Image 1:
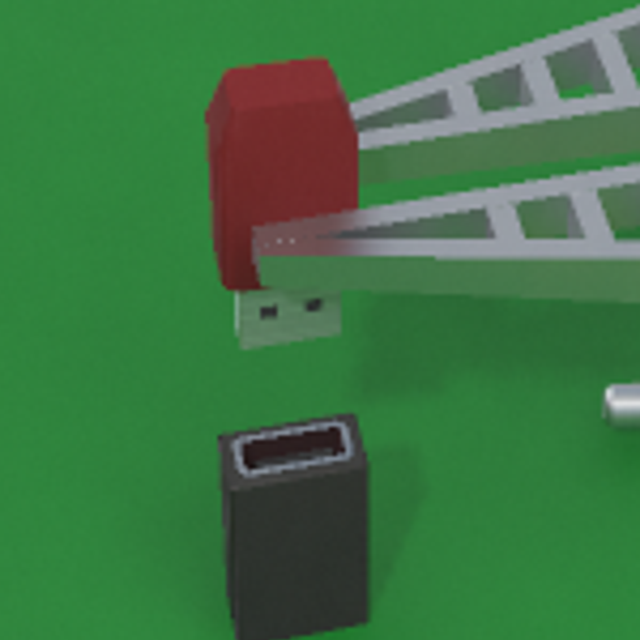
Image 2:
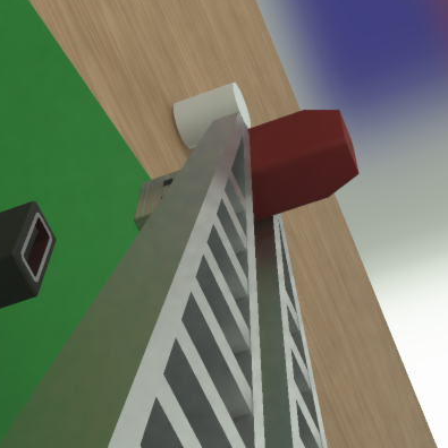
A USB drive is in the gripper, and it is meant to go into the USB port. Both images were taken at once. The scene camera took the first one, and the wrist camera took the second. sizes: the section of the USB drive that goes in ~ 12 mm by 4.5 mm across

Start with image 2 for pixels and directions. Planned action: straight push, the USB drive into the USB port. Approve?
Yes. It's lined up and straight, so push it straight in.
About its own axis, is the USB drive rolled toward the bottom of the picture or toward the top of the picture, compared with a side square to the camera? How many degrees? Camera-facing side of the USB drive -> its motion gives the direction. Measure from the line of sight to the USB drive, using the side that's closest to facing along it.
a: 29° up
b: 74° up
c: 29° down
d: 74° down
c
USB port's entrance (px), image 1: (293, 448)
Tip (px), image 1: (288, 330)
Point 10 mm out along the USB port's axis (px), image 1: (291, 391)
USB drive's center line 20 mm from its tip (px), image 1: (284, 206)
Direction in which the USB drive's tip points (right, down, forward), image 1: [-0.11, 0.79, 0.60]
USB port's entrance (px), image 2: (36, 246)
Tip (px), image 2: (141, 210)
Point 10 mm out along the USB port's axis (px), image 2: (87, 228)
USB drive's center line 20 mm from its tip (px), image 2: (248, 174)
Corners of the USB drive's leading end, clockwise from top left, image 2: (140, 182), (150, 202), (143, 240), (132, 219)
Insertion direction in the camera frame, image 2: [-0.93, 0.34, 0.13]
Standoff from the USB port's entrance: 20.4 mm
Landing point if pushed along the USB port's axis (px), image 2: (37, 246)
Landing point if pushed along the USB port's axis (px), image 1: (292, 448)
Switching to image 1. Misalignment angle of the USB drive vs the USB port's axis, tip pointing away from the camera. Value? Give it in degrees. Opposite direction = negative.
0
